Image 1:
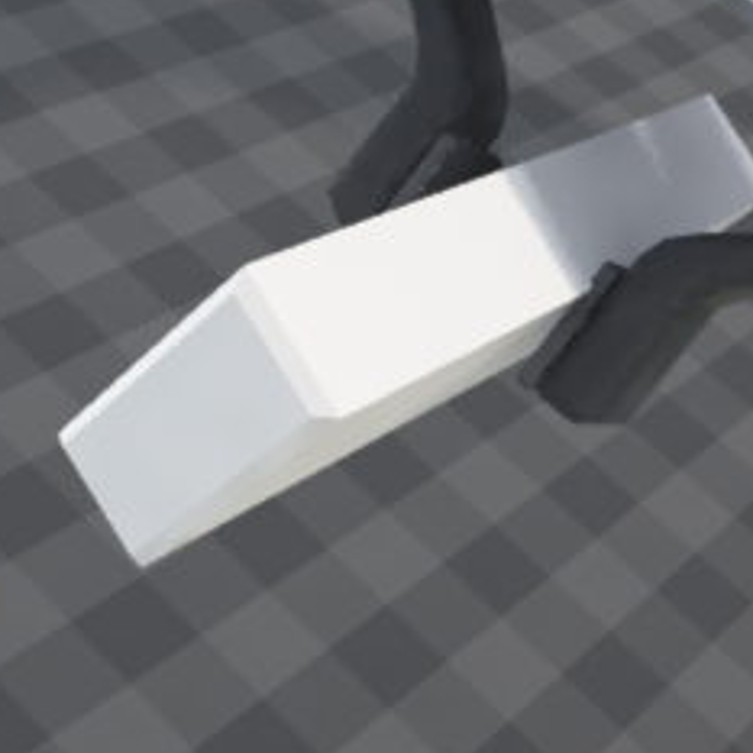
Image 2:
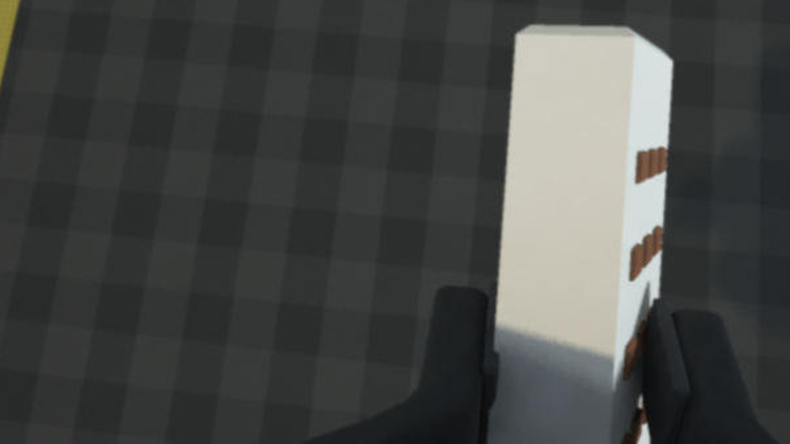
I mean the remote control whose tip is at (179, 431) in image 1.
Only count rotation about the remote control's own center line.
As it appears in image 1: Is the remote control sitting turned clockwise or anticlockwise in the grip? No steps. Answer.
clockwise

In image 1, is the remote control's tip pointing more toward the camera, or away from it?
toward

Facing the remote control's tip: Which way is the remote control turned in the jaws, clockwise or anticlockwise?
clockwise
